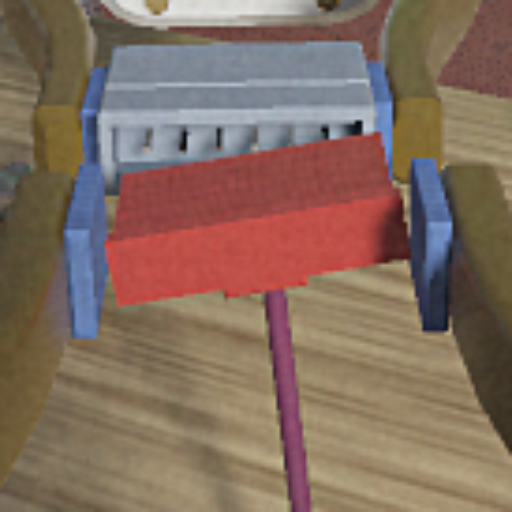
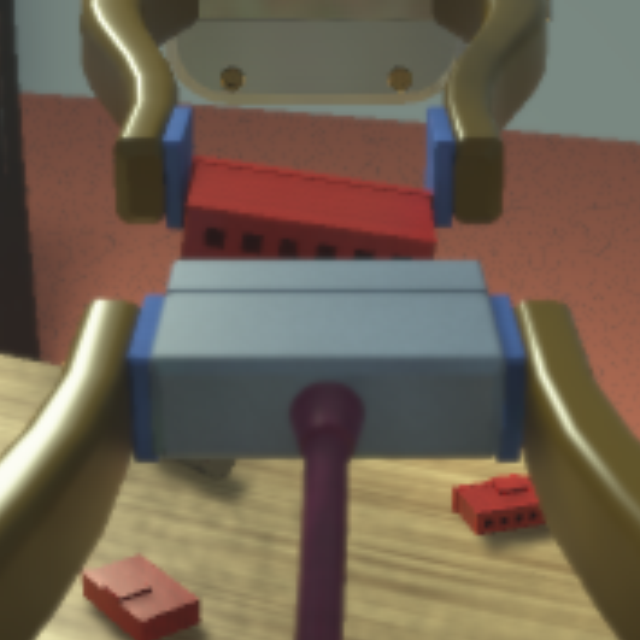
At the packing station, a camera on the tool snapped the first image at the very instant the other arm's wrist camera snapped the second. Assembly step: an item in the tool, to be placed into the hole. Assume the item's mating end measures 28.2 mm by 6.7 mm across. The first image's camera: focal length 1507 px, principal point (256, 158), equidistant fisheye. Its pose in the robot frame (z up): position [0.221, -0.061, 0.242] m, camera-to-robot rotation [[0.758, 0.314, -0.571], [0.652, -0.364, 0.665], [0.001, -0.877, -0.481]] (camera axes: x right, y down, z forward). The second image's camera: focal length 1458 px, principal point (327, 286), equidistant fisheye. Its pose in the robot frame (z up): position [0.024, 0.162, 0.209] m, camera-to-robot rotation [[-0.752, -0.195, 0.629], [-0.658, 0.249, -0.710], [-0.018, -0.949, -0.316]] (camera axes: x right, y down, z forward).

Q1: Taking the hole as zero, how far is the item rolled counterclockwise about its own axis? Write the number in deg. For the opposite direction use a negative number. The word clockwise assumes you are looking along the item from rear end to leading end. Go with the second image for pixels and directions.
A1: 9

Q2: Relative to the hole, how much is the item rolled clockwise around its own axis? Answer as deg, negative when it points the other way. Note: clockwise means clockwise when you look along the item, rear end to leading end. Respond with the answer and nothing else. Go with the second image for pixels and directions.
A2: -9

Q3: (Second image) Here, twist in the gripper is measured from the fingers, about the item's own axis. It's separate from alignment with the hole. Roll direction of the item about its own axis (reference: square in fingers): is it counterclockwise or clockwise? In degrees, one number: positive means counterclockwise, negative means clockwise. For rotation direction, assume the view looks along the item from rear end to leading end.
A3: 9

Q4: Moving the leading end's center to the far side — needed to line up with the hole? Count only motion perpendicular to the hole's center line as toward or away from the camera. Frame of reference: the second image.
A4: Yes

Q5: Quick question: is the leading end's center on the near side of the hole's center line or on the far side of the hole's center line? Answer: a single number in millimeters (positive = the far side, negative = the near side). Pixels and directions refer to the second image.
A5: -2
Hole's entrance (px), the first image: (237, 153)
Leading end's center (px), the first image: (256, 179)
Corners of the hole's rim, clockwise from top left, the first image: (110, 126), (362, 121), (361, 180), (114, 185)
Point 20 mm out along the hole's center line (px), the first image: (236, 231)
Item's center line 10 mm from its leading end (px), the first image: (257, 220)
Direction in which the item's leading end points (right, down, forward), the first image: [-0.01, -0.40, 0.92]
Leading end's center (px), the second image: (307, 251)
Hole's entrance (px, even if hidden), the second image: (327, 305)
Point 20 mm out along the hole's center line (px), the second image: (327, 236)
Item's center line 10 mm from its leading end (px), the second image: (308, 219)
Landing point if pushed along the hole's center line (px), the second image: (306, 291)
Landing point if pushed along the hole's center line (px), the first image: (255, 139)

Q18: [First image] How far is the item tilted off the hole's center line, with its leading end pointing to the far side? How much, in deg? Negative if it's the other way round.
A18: 0
